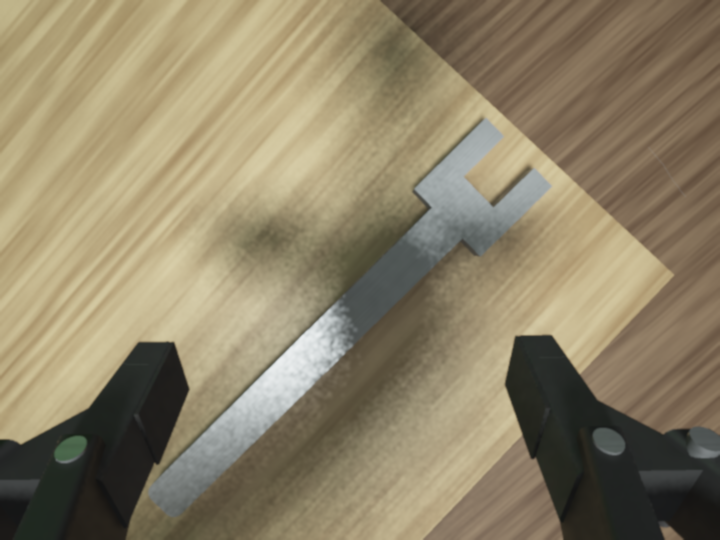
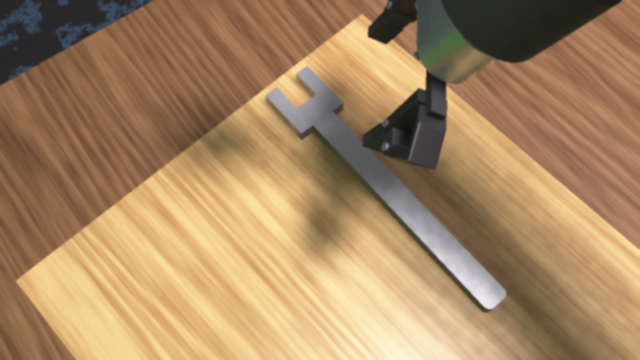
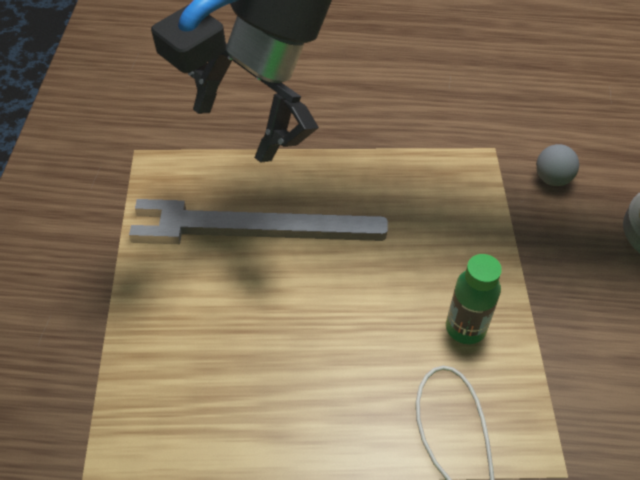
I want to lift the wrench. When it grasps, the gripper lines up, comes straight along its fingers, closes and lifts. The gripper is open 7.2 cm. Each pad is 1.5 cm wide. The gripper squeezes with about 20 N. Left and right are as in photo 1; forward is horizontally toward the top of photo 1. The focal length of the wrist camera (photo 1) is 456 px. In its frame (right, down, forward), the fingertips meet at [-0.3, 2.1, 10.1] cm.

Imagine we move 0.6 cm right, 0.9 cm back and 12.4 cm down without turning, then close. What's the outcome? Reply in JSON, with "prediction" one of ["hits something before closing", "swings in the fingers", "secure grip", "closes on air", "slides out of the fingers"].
{"prediction": "slides out of the fingers"}

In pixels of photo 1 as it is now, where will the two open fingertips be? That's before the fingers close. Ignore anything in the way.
[294, 316] and [440, 314]

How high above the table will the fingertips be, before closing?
1.0 cm

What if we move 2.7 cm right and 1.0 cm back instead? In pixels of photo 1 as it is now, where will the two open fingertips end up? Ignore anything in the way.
[302, 411] and [628, 406]

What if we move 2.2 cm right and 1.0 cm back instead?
[280, 411] and [606, 406]

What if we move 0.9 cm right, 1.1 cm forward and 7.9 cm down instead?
[284, 285] and [468, 282]
